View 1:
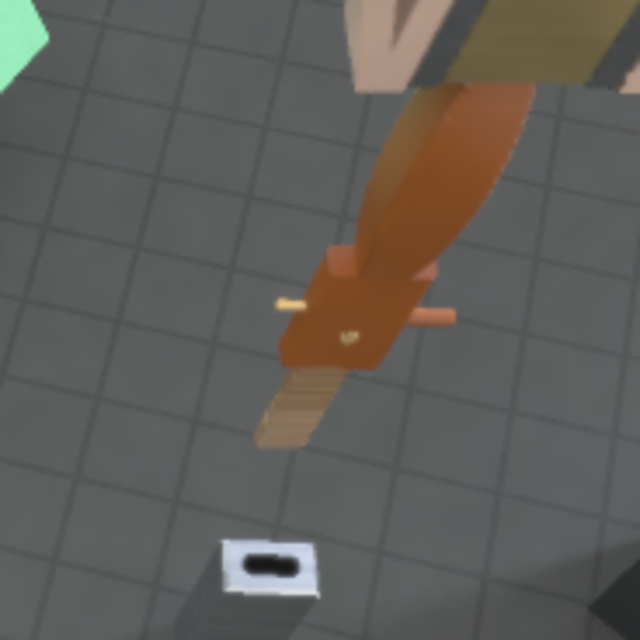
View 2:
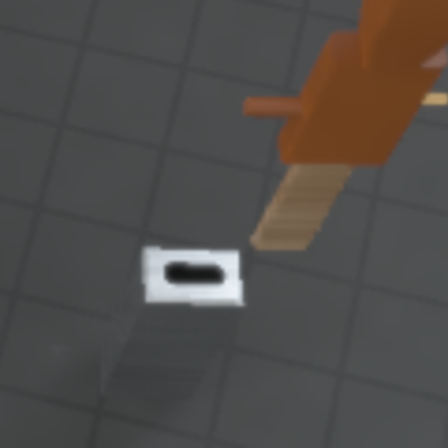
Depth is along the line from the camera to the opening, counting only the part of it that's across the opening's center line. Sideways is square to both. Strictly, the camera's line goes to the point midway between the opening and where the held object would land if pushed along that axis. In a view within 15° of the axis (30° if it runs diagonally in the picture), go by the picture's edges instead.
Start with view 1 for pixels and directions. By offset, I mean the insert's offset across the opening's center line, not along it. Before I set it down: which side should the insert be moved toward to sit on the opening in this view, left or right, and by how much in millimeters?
Right, 5.9 millimeters
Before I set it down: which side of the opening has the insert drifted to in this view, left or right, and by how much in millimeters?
Left, 5.9 millimeters
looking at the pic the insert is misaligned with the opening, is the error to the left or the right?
to the left
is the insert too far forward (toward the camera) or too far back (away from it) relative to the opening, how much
too far back, 3.3 mm
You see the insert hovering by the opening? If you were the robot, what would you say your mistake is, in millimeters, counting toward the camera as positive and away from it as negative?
-3.3 mm
